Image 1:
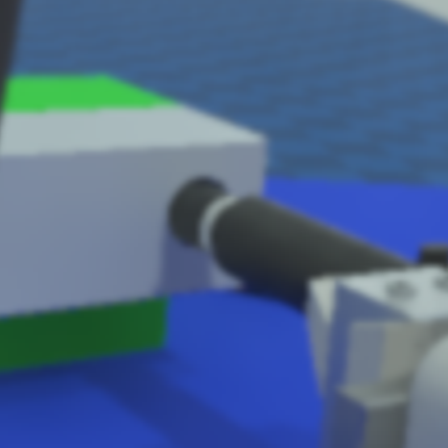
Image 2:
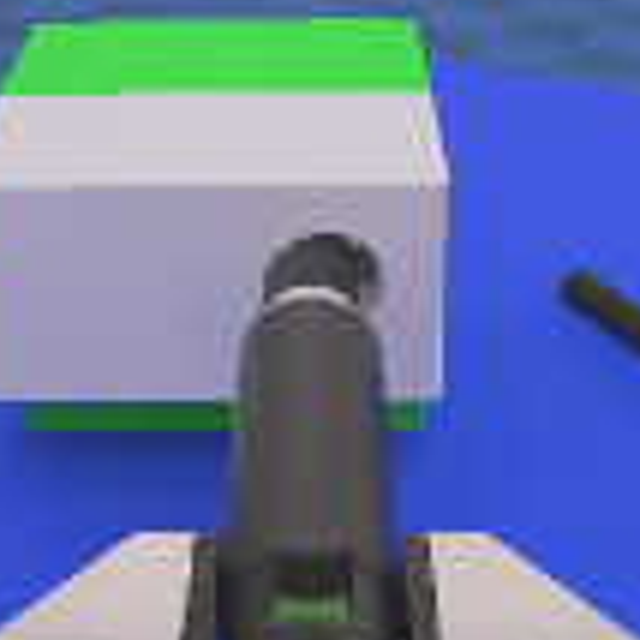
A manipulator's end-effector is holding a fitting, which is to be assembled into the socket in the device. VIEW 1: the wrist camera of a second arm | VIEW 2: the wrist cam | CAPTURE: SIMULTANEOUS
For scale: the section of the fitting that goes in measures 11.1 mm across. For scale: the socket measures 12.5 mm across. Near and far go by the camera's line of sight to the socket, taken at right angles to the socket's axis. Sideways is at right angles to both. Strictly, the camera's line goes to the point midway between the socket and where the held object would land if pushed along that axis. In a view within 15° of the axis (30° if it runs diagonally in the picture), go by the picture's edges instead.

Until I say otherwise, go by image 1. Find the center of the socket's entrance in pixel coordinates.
(200, 212)
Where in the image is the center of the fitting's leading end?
(192, 210)
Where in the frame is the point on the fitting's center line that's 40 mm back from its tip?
(318, 270)
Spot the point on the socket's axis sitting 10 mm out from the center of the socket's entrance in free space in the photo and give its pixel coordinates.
(229, 225)
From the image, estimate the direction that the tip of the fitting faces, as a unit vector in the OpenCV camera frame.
[-0.60, -0.21, 0.77]
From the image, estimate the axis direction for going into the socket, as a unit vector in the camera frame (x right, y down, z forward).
[-0.60, -0.21, 0.77]
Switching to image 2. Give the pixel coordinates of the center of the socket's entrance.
(327, 286)
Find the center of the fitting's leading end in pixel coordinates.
(311, 283)
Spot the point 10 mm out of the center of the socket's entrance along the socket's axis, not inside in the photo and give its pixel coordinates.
(328, 326)
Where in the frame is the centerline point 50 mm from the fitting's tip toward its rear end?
(311, 530)
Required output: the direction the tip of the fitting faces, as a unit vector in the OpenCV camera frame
[0.00, -0.49, 0.87]
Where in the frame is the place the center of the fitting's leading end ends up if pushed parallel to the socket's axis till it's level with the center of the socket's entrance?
(311, 283)
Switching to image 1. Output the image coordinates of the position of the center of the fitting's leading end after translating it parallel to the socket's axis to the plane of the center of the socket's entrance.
(191, 210)
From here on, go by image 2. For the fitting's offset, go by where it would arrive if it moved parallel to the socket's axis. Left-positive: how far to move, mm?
-1.9 mm
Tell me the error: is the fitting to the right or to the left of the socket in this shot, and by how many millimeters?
To the left, 1.9 millimeters
